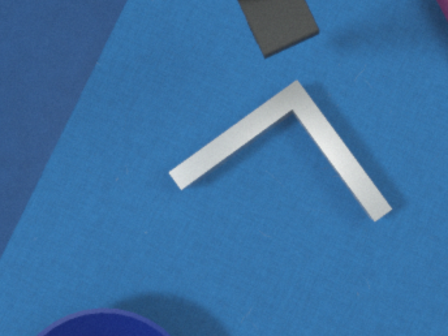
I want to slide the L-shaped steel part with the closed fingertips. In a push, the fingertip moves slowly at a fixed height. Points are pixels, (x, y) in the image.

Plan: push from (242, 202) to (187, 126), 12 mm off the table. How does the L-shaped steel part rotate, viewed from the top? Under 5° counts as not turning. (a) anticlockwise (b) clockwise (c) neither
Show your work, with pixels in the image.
In the image, it goes mostly up.
The center of mass is at (287, 146).
The push's line passes left of the center of mass.
Pushing up, left of the center of mass, turns it clockwise.
Answer: b
